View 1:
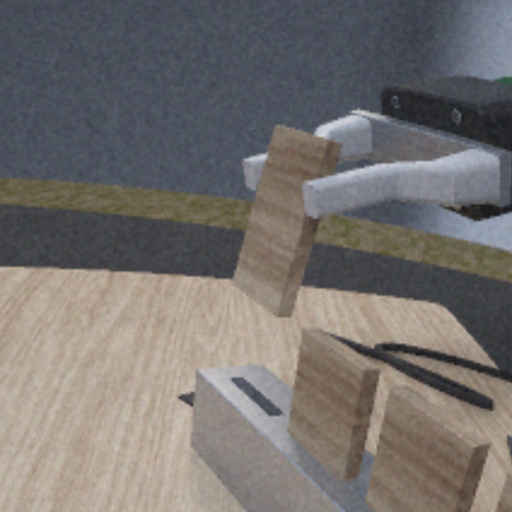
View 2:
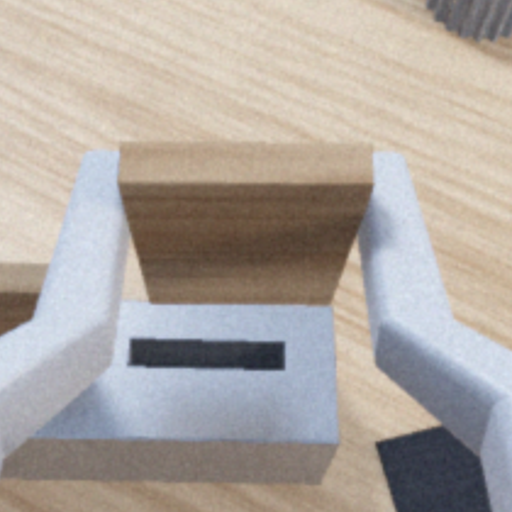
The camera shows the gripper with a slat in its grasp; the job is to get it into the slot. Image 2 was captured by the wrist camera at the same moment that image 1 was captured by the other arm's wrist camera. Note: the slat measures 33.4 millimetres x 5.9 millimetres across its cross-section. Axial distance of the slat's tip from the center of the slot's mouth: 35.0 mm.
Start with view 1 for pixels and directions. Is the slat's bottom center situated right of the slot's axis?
No

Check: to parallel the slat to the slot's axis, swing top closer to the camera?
Yes

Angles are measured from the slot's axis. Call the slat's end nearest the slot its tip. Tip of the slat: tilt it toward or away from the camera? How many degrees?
Away, 2°

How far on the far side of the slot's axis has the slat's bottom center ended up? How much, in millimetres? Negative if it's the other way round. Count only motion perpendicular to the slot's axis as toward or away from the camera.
4.7

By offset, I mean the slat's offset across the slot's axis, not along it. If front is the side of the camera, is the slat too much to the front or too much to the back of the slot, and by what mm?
Too much to the back, 4.7 mm.
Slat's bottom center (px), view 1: x=260, y=300
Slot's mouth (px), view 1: x=255, y=395
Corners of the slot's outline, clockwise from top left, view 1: x=228, y=378, x=242, y=376, x=285, y=414, x=270, y=416
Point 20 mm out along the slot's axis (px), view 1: x=261, y=344
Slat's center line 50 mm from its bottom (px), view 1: x=298, y=164
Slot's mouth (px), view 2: x=207, y=354
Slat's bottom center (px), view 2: x=240, y=289
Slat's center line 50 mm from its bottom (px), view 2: x=245, y=193
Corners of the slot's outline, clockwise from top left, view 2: x=129, y=337, x=284, y=341, x=285, y=371, x=126, y=367
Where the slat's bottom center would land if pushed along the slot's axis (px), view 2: x=231, y=355
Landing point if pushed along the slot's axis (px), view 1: x=249, y=389

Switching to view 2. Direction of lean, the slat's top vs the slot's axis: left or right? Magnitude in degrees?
Left, 2°
